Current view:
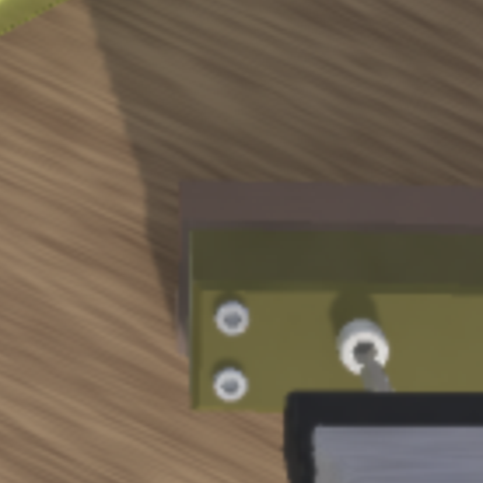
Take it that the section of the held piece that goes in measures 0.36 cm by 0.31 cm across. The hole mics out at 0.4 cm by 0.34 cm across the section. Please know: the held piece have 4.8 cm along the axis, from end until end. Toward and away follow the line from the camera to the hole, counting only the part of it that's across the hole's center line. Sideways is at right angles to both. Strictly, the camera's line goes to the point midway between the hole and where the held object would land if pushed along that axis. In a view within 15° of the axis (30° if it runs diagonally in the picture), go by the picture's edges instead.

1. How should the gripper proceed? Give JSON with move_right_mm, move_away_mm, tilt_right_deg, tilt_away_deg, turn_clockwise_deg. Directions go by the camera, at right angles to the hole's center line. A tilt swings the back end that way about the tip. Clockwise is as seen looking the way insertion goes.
{"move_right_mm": 0.0, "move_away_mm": 0.0, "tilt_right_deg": 0, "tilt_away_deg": 0, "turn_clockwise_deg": 0}
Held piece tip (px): (371, 371)
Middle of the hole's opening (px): (364, 352)
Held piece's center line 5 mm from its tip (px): (377, 384)
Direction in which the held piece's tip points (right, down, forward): [0.00, -0.34, 0.94]
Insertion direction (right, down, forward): [0.01, -0.34, 0.94]
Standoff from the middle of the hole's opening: 7.9 mm
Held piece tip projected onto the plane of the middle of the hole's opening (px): (364, 352)
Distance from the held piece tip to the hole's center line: 0.0 mm
